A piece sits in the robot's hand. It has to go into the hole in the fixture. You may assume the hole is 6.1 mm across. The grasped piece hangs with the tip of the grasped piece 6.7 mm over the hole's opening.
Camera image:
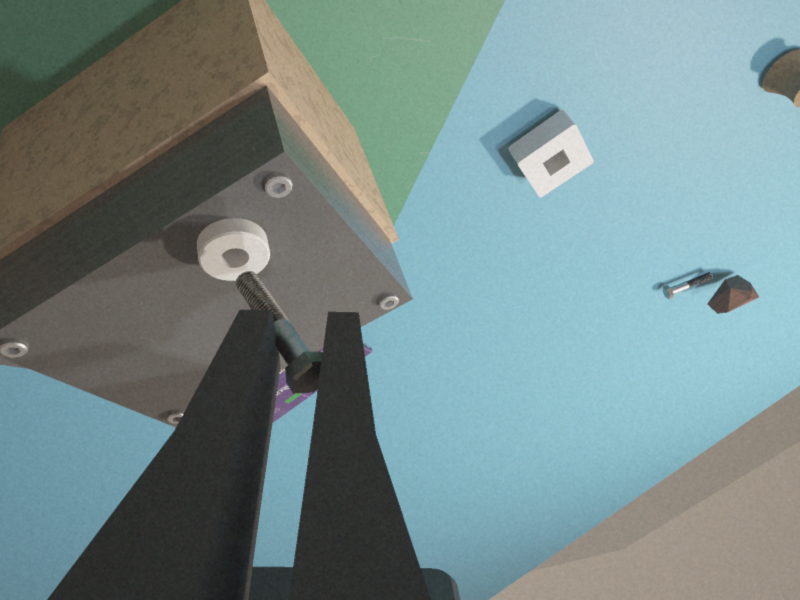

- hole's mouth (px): x=235, y=258
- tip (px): x=246, y=279
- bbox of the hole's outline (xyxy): [220, 248, 249, 267]
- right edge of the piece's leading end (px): x=256, y=275
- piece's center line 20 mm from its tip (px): x=288, y=342
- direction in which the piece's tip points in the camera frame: [-0.55, -0.62, 0.56]
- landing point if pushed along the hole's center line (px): x=242, y=257
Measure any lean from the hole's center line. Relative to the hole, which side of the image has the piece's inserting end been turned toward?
Left
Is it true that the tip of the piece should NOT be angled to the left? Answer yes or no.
yes
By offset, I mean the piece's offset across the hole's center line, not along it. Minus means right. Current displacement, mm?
-1.5 mm
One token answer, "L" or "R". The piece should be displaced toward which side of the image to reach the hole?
L
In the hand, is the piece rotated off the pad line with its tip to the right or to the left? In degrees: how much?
left, 33°
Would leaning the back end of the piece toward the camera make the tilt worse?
Yes
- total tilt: 18°
